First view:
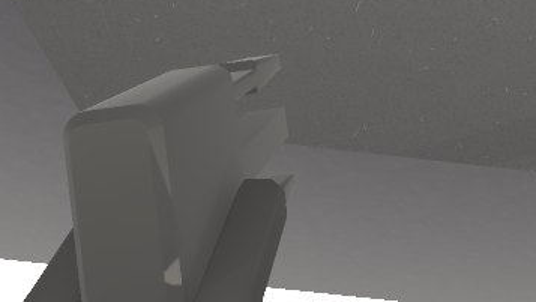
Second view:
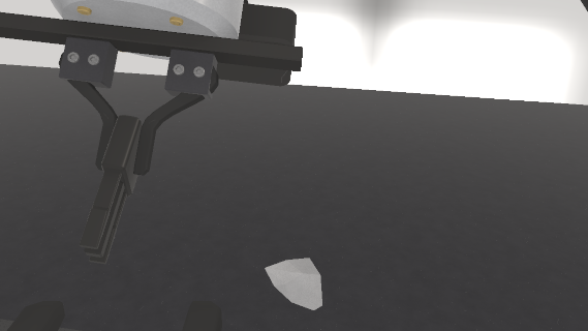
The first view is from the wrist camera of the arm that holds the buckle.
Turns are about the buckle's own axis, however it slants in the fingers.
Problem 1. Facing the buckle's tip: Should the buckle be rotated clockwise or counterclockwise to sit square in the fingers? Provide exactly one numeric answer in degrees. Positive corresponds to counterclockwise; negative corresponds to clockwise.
7.5
